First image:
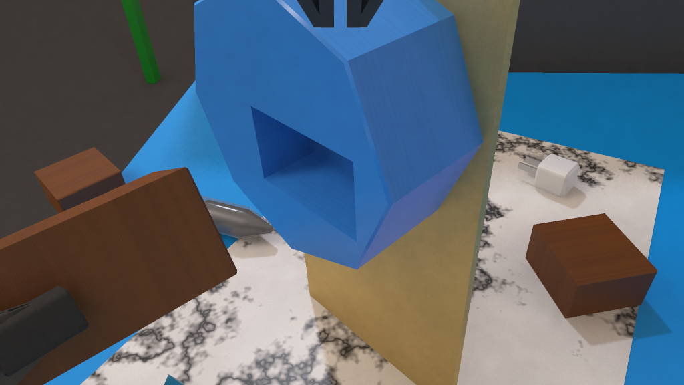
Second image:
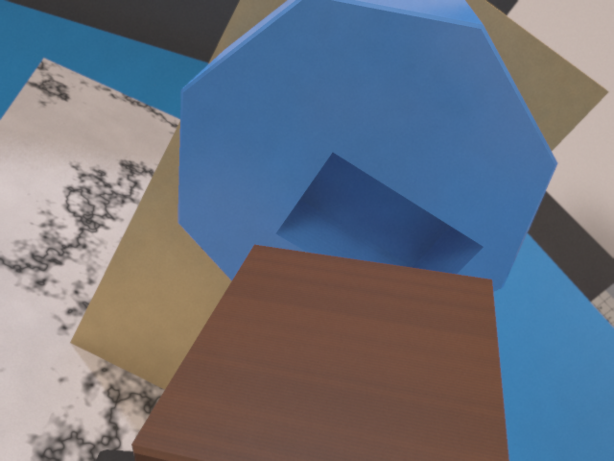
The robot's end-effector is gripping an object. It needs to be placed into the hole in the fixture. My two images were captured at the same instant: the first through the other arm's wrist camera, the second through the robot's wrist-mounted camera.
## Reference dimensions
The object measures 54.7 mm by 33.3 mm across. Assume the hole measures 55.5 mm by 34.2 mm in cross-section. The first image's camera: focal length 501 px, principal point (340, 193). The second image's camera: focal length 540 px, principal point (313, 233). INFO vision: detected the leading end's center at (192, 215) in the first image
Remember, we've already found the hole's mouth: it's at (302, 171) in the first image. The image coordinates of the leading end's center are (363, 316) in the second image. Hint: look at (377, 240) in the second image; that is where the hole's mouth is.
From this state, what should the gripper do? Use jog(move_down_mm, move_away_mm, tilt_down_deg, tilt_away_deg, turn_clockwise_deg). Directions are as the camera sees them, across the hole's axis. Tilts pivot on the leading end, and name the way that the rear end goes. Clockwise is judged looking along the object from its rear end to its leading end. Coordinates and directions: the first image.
jog(4.9, -2.2, 2, -6, 30)

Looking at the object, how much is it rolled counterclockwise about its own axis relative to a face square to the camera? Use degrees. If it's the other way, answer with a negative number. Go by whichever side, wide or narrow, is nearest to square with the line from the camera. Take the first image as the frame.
-8
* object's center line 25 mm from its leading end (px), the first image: (116, 252)
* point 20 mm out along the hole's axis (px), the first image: (257, 196)
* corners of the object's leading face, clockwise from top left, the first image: (156, 172), (188, 168), (237, 270), (194, 249)
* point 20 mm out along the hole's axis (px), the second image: (376, 277)
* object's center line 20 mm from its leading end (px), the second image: (350, 374)
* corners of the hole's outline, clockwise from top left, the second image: (332, 152), (483, 246), (415, 315), (275, 233)
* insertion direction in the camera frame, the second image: [0.12, -0.52, 0.84]
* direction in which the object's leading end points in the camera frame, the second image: [0.22, -0.50, 0.84]
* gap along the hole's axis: 42 mm
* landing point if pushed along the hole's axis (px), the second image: (369, 227)
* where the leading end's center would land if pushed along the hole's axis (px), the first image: (293, 161)
